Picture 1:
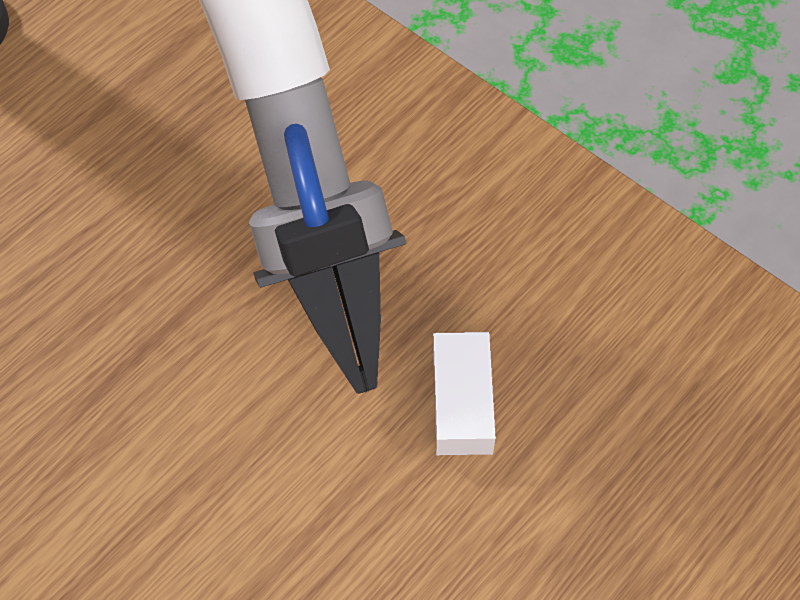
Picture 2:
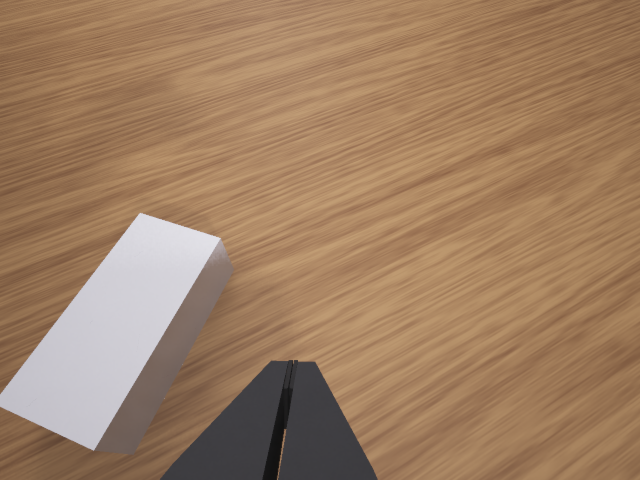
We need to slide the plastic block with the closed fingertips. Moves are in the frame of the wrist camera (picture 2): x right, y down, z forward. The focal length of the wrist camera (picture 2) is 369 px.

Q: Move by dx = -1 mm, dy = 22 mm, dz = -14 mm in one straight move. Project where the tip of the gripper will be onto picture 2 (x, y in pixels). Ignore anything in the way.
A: (287, 475)

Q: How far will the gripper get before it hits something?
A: All the way

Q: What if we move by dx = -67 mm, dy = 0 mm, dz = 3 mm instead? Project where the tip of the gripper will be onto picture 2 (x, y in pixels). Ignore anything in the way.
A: (89, 375)
